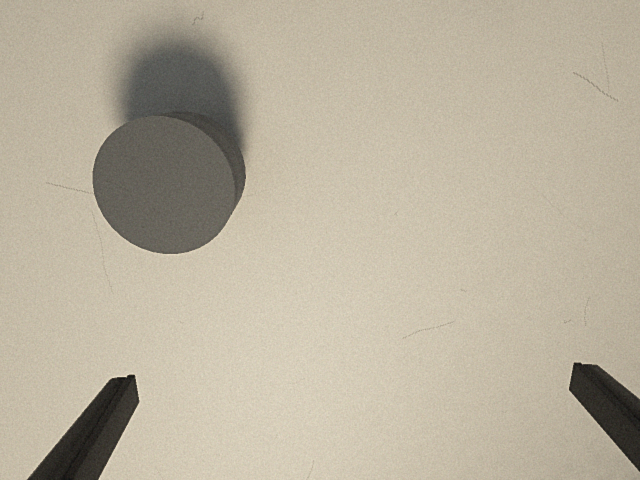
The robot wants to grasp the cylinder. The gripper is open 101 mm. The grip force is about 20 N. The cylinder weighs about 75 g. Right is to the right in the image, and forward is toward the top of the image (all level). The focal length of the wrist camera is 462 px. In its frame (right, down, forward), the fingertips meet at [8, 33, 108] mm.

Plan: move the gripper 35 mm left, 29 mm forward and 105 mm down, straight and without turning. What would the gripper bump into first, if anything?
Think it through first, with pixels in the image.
Path of the gripper's tip: [356, 381] to [250, 176]
Height above the table: 124 mm to 19 mm
After 98 mm, a finger hits the cylinder at [131, 204].
Answer: The cylinder

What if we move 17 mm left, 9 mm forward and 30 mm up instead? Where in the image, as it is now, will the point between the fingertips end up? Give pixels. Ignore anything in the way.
[271, 446]

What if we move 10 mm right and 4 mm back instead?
[397, 396]

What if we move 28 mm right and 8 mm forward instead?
[479, 349]

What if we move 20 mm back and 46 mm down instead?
[341, 350]

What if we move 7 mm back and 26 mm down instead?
[346, 346]

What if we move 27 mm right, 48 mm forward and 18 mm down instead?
[467, 164]

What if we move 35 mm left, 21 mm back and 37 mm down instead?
[235, 367]
